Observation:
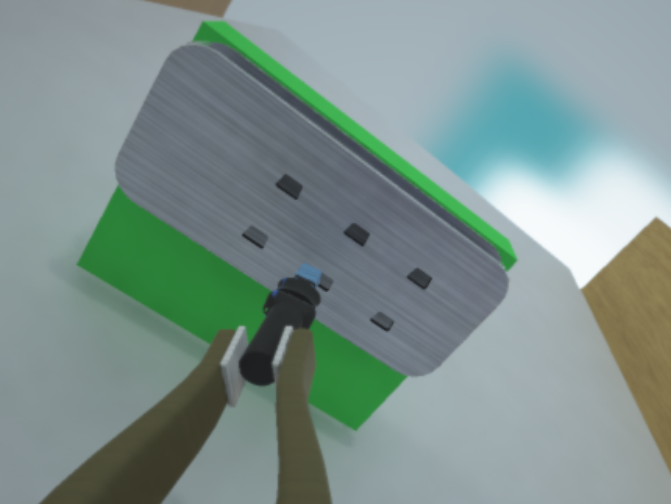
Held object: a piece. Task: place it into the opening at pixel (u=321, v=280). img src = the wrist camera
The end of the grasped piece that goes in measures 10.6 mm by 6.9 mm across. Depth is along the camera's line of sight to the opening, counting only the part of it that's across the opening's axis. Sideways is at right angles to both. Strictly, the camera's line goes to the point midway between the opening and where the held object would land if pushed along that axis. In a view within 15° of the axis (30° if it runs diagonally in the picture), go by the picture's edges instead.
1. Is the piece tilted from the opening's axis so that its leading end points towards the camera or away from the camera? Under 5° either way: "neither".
neither
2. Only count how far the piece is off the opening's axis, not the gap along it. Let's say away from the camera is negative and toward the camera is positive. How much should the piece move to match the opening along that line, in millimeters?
-8.7 mm
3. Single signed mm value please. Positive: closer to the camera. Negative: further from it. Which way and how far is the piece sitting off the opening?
8.7
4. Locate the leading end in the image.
[309, 273]
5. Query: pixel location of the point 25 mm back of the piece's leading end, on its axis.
[296, 298]
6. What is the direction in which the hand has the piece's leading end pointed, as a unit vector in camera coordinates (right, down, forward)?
[0.07, -0.42, 0.90]
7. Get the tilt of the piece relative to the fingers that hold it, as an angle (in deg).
4
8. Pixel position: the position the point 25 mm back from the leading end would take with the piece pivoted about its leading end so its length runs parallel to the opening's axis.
[298, 300]
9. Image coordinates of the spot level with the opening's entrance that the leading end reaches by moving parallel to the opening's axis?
[315, 259]
